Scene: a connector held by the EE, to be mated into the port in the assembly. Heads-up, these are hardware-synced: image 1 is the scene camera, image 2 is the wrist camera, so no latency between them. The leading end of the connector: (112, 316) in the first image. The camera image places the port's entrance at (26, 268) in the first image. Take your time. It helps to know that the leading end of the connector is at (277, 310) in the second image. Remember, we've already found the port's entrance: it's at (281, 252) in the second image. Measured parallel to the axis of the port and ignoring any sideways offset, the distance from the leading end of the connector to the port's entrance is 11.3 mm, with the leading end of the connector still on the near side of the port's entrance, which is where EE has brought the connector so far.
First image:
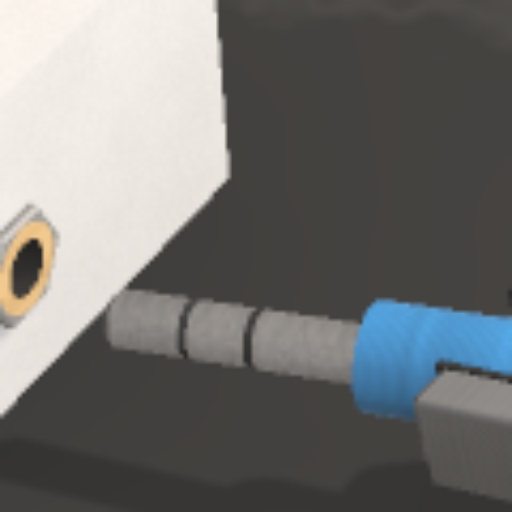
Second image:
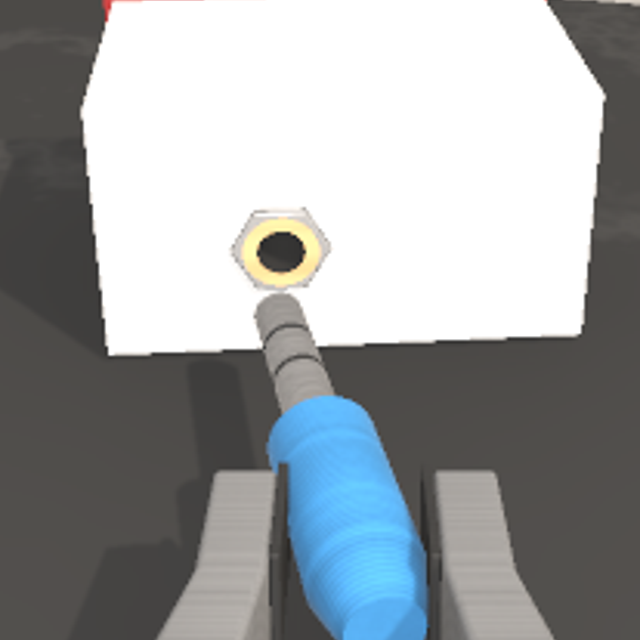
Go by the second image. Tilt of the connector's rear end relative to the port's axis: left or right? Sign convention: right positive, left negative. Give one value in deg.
+8

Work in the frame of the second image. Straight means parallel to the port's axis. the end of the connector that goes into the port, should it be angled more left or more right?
right

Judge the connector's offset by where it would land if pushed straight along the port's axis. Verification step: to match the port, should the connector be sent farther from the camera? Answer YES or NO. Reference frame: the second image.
NO

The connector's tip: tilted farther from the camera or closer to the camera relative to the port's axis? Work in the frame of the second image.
farther

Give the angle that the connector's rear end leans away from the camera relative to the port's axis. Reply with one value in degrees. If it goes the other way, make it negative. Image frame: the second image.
-3
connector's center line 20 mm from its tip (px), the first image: (284, 343)
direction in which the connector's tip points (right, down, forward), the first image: [-0.92, -0.11, 0.36]
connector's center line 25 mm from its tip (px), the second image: (313, 417)
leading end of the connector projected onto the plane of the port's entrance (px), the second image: (275, 266)
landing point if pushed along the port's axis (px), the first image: (23, 288)

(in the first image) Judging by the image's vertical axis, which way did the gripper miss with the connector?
Down

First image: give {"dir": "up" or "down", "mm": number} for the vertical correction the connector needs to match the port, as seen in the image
{"dir": "up", "mm": 2.2}
